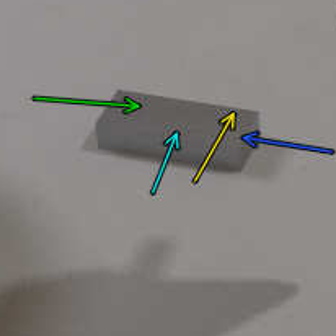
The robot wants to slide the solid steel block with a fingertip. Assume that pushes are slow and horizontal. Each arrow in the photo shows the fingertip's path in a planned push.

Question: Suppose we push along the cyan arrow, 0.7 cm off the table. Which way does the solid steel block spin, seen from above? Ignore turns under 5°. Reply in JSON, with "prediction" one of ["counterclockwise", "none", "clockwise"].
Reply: {"prediction": "none"}
